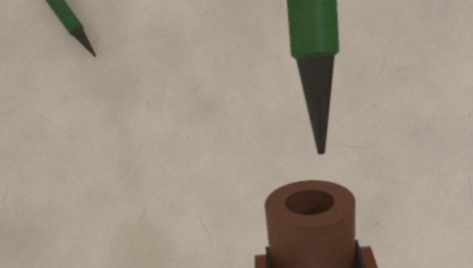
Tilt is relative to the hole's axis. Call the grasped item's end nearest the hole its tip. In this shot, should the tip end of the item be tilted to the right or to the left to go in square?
It should be tilted to the left.
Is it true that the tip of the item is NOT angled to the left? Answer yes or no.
yes
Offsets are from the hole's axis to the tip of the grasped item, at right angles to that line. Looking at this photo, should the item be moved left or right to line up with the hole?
It should be moved left.
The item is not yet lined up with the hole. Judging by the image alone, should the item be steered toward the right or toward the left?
Toward the left
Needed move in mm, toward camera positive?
4.8 mm
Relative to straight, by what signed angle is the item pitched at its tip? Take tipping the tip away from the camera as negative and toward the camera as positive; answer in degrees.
+17°
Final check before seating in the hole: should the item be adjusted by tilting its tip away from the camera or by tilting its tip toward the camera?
It should be adjusted by tilting its tip 17° away from the camera.
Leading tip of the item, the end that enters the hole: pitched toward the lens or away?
Toward the lens
